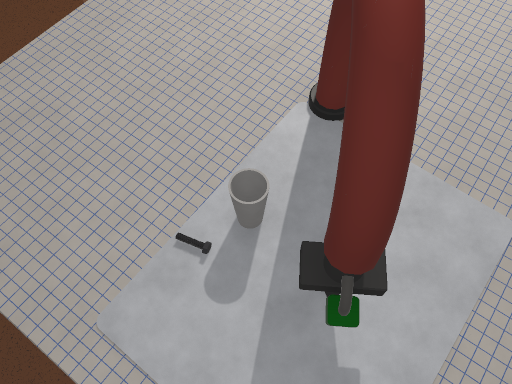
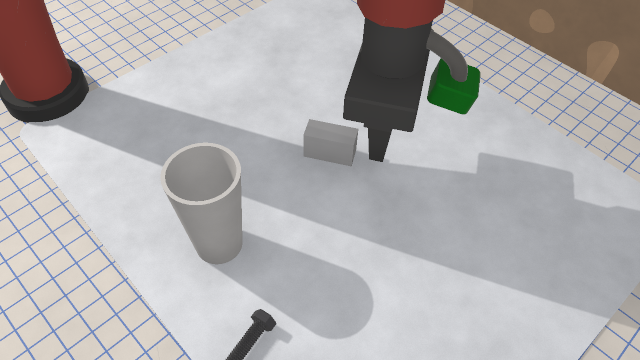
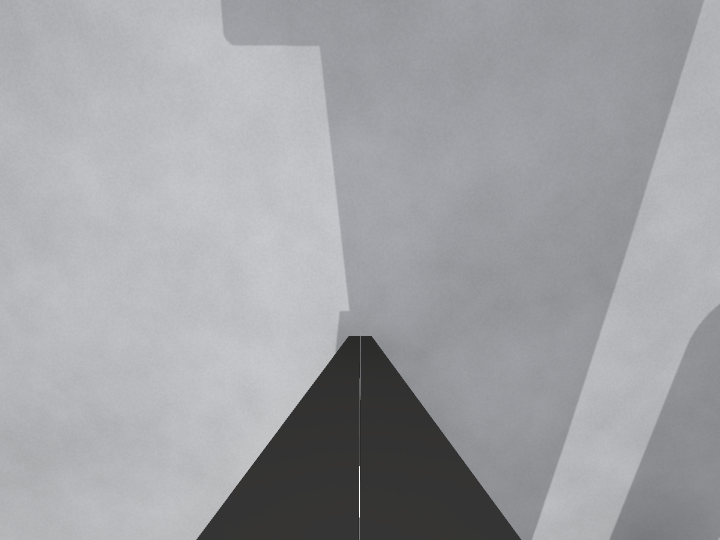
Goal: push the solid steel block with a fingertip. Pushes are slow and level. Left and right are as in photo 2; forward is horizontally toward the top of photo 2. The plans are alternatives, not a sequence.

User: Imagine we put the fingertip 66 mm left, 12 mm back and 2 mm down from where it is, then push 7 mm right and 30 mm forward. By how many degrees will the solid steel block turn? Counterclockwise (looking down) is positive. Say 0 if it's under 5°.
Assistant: -35

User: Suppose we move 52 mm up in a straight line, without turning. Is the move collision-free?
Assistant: Yes

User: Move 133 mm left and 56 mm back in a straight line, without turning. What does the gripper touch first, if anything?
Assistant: The solid steel block
